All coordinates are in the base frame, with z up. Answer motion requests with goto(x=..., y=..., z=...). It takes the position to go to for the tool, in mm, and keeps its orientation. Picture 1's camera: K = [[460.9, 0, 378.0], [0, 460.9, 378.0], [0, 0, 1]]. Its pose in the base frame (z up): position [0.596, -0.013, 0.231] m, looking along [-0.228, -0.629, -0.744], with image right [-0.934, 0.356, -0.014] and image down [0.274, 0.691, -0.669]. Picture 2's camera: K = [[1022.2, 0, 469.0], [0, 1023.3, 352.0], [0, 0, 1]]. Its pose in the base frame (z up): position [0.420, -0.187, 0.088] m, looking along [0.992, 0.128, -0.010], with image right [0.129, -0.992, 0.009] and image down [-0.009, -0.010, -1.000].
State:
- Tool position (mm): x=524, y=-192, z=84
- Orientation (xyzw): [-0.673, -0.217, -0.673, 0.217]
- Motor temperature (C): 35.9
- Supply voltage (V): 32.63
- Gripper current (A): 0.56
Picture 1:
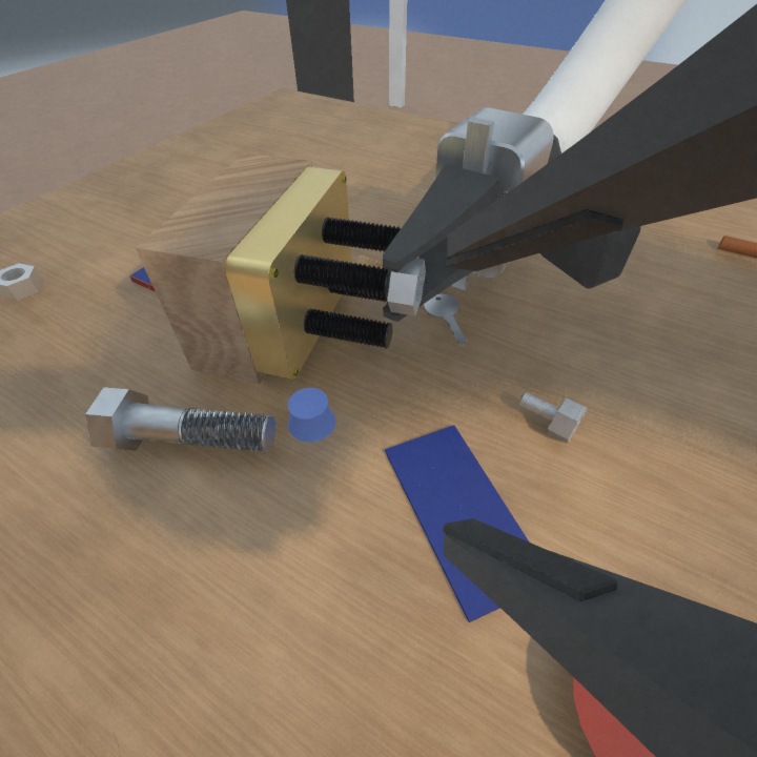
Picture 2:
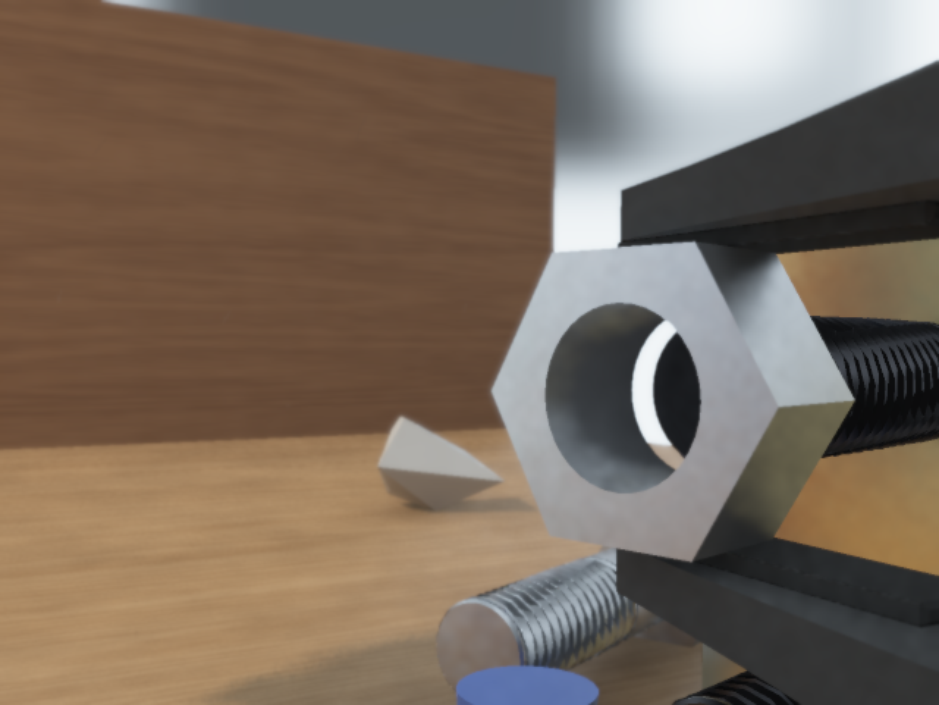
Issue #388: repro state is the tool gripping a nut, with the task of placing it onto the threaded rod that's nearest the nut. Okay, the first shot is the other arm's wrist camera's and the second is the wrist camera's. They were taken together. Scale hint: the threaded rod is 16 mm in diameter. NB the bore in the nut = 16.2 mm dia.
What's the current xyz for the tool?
x=524, y=-192, z=84
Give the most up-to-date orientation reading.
[-0.673, -0.217, -0.673, 0.217]
